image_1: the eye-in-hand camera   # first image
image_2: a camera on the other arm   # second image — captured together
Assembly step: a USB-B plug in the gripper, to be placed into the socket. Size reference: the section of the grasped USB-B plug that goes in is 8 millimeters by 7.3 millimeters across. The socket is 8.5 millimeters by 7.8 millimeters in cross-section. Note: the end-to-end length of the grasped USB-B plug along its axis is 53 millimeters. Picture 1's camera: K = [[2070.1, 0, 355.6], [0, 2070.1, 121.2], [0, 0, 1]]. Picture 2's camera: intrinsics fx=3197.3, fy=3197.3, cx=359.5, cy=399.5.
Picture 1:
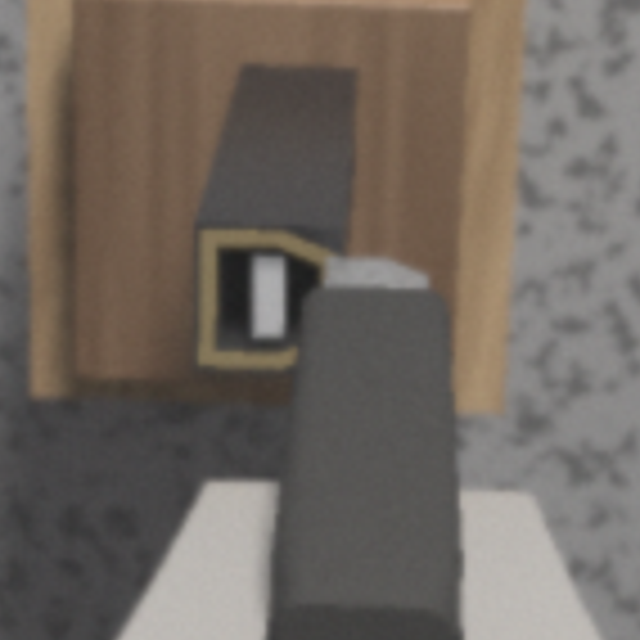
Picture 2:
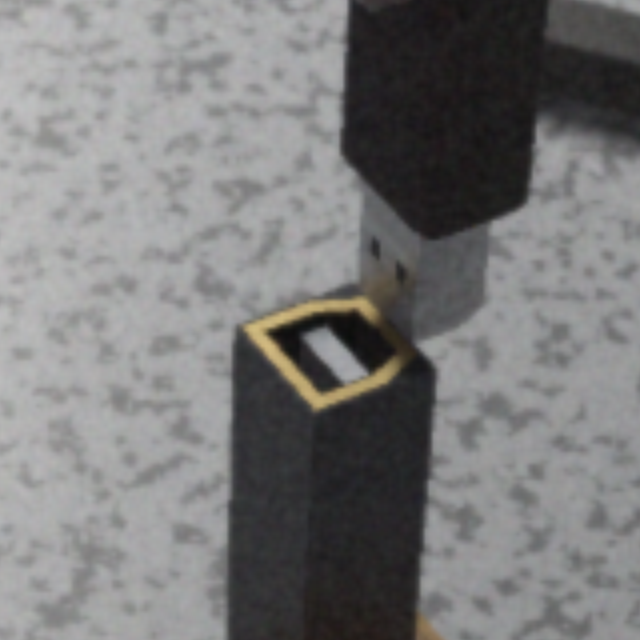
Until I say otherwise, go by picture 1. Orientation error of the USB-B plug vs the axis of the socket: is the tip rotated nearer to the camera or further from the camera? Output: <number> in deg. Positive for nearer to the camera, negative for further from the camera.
0
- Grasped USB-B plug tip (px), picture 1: (376, 309)
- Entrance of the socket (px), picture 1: (268, 300)
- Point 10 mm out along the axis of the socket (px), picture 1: (259, 352)
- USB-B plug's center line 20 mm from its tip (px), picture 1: (371, 423)
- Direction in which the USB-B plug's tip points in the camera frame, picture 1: [0.02, -0.28, 0.96]
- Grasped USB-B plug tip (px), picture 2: (423, 303)
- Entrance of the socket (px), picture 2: (335, 347)
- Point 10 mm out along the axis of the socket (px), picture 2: (340, 245)
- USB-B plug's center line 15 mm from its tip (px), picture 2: (435, 148)
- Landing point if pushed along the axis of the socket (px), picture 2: (423, 313)
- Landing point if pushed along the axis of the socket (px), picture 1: (376, 303)

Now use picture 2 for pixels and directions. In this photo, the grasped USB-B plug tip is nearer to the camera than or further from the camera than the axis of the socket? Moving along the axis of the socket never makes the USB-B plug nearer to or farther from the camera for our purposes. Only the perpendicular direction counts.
Further

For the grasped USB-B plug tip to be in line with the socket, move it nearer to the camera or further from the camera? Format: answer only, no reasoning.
Nearer
